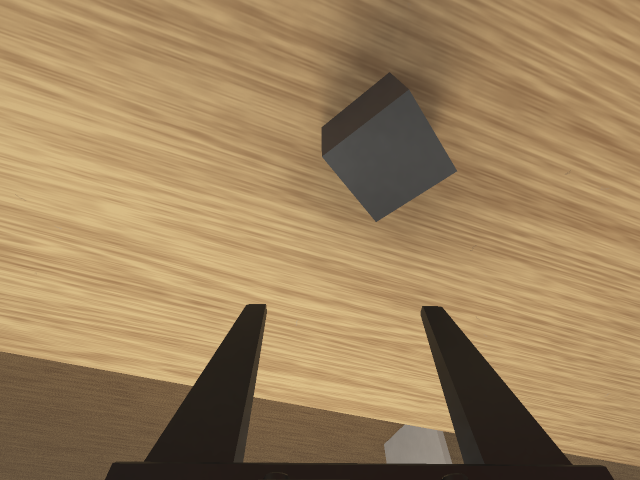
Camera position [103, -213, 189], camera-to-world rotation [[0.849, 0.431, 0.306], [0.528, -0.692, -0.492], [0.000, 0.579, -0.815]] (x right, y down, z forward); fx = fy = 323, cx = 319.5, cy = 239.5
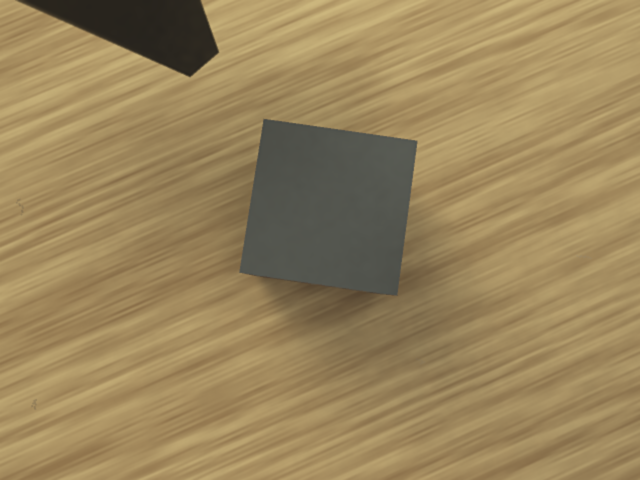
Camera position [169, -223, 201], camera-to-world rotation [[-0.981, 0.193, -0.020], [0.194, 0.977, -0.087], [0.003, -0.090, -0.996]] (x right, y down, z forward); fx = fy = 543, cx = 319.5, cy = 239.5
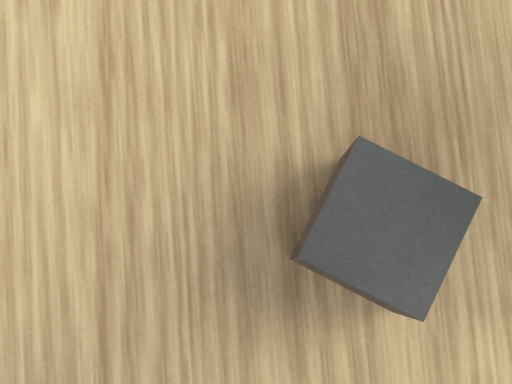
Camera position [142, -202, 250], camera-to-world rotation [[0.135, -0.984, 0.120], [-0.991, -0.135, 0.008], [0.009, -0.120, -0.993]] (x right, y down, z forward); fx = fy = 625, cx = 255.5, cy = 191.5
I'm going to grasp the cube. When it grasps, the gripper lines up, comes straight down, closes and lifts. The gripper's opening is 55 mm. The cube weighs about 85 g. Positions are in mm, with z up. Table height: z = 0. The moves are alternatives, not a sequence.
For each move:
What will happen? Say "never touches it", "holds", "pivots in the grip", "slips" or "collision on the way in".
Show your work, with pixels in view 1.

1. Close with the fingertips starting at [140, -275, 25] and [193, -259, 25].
Open fingertips: [319, 173] and [413, 196]
Their height above the table: 25 mm
Way in: clear.
The fingers overlap it by 21 mm from their tips.
They meet a corner or a slope.
That's too steep for friction to hold.
Answer: slips

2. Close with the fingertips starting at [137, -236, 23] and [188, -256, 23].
Open fingertips: [355, 104] and [408, 187]
Their height above the table: 23 mm
Way in: clear.
The fingers overlap it by 22 mm from their tips.
Width at the pads: 45 mm
Once gripped, the pads press on it head-on.
Weight: about 85 g
Center of mass: [382, 147], 2 mm horizontally from the middle of where it's gripped
The pads can hold that.
Answer: holds
